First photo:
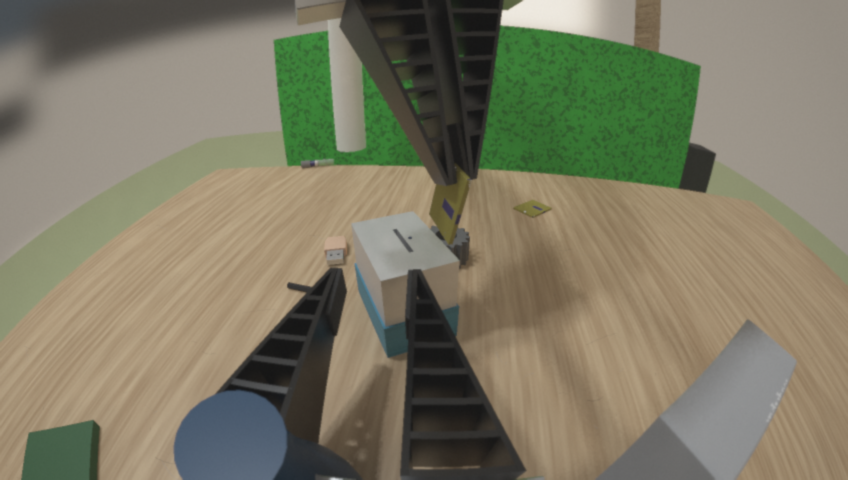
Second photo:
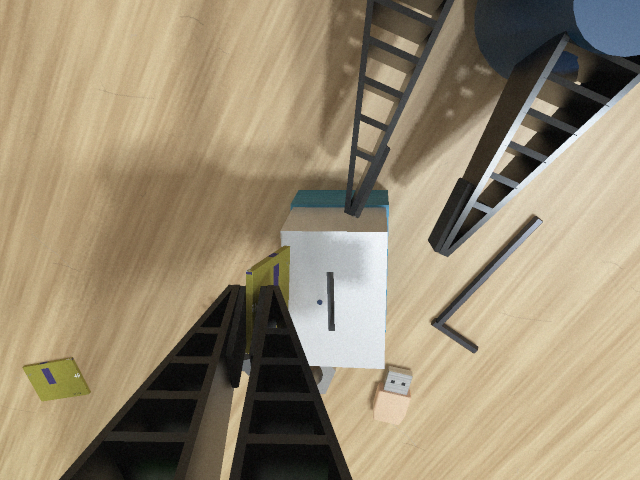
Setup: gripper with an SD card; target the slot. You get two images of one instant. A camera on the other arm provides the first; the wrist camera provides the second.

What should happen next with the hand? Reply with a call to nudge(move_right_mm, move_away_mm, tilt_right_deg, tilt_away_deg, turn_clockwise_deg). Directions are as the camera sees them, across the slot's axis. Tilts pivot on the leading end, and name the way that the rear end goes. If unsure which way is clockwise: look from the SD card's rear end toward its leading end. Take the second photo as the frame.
nudge(17.0, 9.3, 10, 7, -2)
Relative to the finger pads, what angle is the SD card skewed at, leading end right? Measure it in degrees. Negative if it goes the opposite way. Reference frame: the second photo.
14
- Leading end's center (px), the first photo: (440, 228)
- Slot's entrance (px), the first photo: (402, 239)
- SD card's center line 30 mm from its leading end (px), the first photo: (455, 170)
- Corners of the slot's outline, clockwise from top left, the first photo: (392, 229), (396, 228), (414, 251), (409, 252)
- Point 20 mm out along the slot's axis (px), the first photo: (400, 203)
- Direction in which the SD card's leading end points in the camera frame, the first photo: [-0.19, 0.79, 0.58]
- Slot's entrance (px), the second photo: (330, 302)
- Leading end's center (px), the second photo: (286, 280)
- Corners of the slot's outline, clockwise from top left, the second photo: (326, 272), (333, 272), (334, 331), (328, 330)
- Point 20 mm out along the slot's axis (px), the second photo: (325, 332)
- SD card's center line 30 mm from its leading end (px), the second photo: (251, 310)
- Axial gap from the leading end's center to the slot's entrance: 10.0 mm
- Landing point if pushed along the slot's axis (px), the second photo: (291, 267)
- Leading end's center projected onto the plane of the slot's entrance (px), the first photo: (439, 247)
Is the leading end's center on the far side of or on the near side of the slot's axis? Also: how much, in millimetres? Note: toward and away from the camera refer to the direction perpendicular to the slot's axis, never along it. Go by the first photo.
Near side, 7.3 mm
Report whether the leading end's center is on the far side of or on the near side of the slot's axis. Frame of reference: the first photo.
Near side
